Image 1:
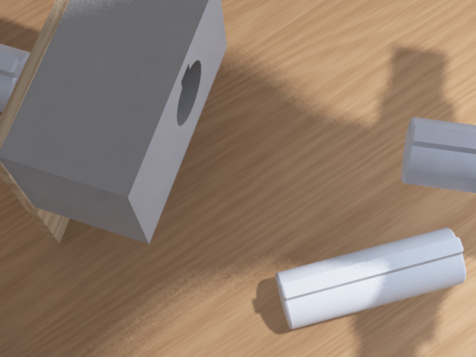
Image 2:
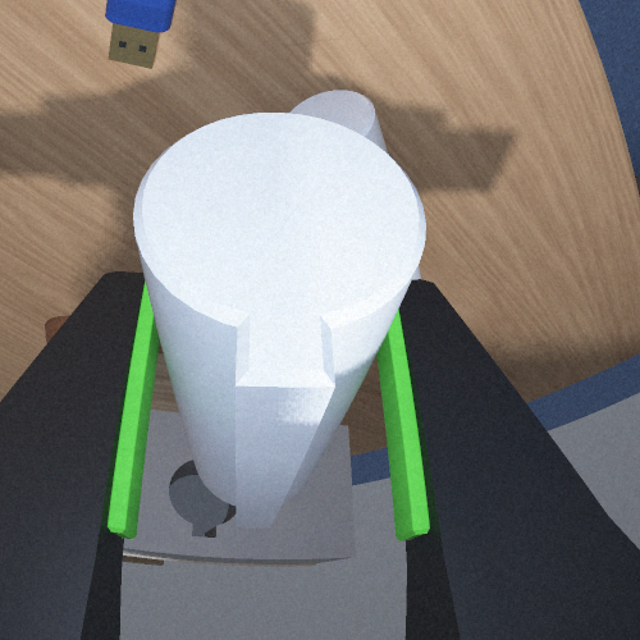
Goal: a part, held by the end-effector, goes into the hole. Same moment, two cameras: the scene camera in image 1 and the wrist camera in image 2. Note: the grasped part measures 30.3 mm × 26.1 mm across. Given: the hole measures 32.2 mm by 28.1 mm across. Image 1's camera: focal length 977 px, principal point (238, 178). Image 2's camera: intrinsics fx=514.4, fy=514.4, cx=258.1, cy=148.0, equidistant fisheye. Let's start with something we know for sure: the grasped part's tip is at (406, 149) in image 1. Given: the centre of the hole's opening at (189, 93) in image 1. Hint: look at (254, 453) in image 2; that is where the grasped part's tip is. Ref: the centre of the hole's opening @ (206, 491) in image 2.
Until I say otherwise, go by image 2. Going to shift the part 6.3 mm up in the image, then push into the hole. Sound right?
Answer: Not yet. Swing the part's back end 10° right, pivoting on its leading end. Then make that move, and push it straight in.
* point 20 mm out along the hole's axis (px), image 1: (235, 106)
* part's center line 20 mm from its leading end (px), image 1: (457, 156)
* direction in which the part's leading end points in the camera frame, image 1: [-0.99, -0.14, 0.09]
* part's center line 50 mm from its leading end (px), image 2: (265, 356)
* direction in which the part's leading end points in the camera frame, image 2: [-0.04, 0.76, 0.65]
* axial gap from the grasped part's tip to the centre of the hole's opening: 91.0 mm
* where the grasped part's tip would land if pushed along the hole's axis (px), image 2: (204, 507)
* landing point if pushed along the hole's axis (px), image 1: (188, 85)
